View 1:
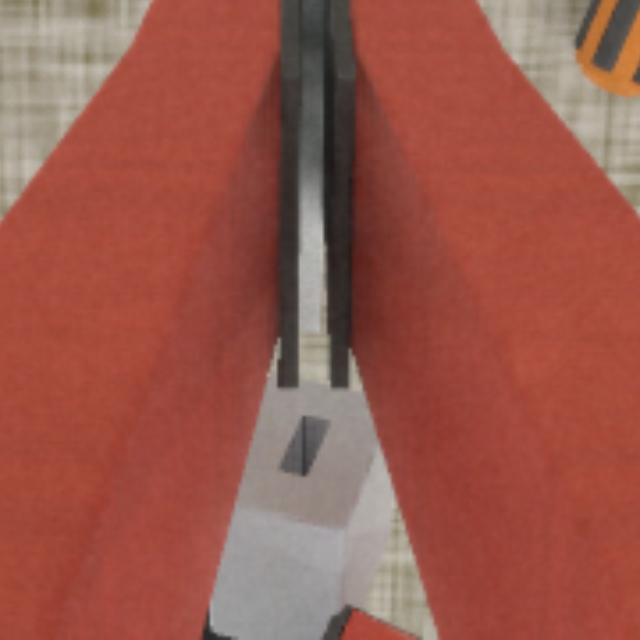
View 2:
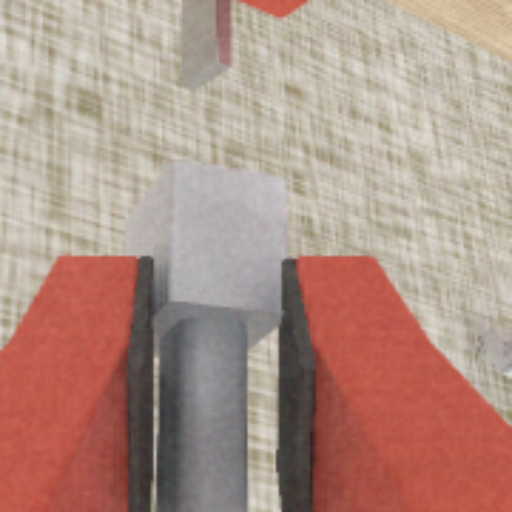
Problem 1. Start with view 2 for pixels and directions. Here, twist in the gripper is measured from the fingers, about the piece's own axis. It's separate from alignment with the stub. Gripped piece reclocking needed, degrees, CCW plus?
+19°
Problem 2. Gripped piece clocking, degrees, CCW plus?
-19°
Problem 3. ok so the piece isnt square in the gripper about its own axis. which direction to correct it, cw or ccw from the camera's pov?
ccw
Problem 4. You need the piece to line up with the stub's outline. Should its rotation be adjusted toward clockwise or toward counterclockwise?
It should be adjusted toward clockwise.
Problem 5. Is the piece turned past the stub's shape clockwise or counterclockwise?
counterclockwise
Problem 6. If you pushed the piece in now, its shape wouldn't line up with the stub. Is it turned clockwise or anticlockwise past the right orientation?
It's turned anticlockwise past it.
